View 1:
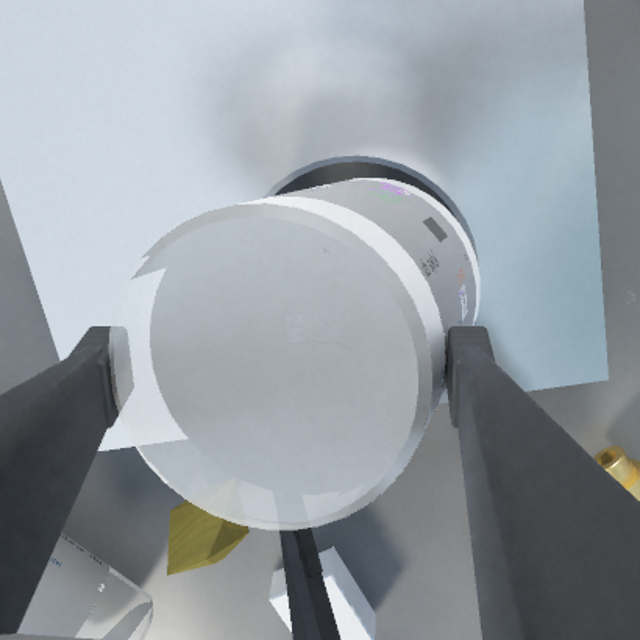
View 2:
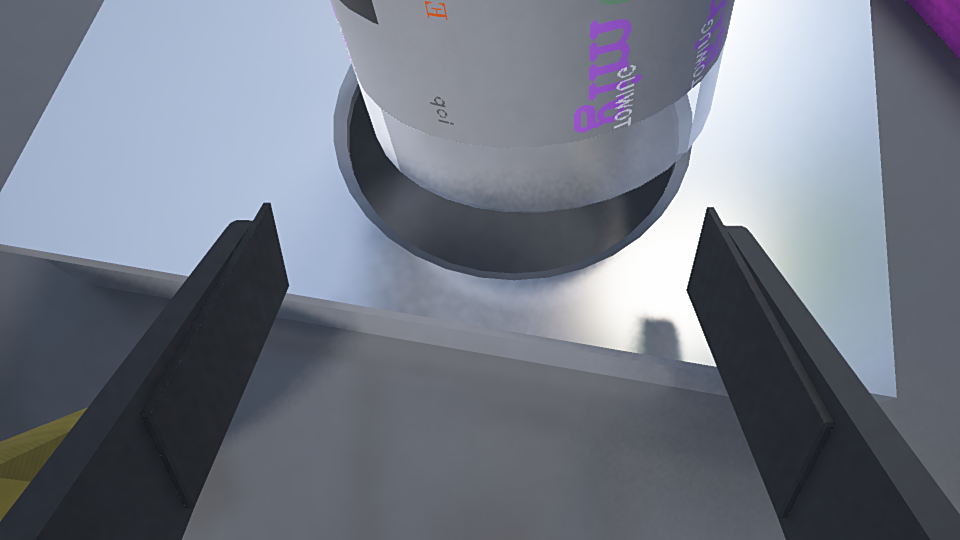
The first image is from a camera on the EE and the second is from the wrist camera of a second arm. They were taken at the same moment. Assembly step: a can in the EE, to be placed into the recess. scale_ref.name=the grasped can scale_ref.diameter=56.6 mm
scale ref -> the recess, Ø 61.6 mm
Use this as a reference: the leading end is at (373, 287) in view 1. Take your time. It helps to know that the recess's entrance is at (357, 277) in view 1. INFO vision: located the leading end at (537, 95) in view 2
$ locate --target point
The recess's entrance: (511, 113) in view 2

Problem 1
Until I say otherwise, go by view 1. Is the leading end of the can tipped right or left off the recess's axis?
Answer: Right

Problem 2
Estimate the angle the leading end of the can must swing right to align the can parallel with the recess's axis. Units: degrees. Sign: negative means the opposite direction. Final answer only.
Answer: -10.8

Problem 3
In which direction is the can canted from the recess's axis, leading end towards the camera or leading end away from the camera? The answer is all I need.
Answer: Away

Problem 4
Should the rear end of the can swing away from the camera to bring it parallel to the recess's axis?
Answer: Yes

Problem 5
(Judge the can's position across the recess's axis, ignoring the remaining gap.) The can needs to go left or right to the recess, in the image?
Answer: Left
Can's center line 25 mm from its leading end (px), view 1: (353, 303)
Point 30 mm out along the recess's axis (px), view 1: (353, 318)
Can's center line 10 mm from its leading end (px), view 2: (534, 44)
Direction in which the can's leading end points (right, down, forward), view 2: [0.12, 0.58, 0.80]
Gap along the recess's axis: 7 mm
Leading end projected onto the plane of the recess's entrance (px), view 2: (534, 120)
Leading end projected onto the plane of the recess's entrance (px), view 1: (373, 278)
